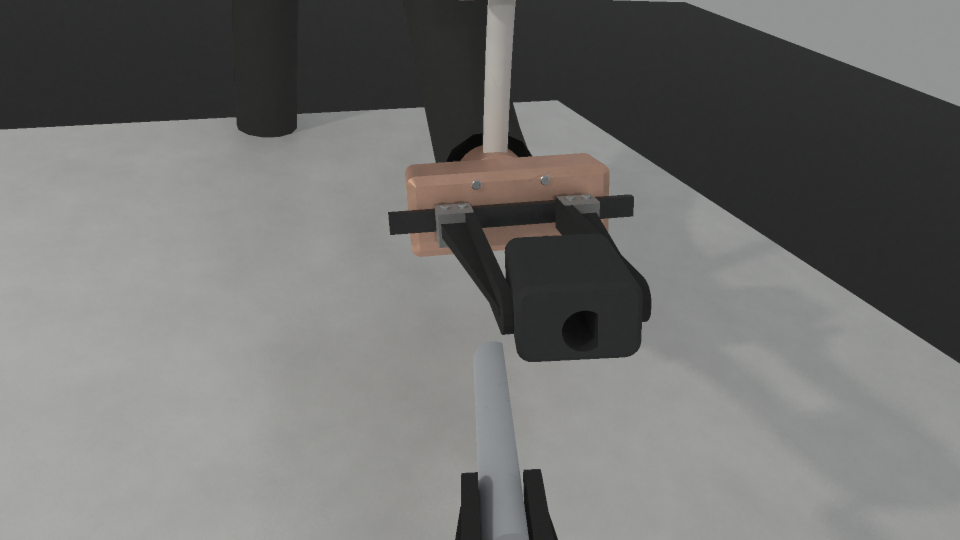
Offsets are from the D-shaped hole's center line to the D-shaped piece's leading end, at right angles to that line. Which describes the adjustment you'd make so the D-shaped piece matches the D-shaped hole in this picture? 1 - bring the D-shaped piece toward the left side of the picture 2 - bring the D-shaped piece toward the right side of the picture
2

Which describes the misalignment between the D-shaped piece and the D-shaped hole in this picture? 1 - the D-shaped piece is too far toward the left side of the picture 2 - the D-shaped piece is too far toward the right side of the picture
1

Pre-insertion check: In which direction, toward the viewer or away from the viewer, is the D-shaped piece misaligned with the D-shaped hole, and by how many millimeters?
Away from the viewer, 2.2 mm

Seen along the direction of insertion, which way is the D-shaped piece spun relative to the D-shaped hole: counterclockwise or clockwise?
It's spun counterclockwise.
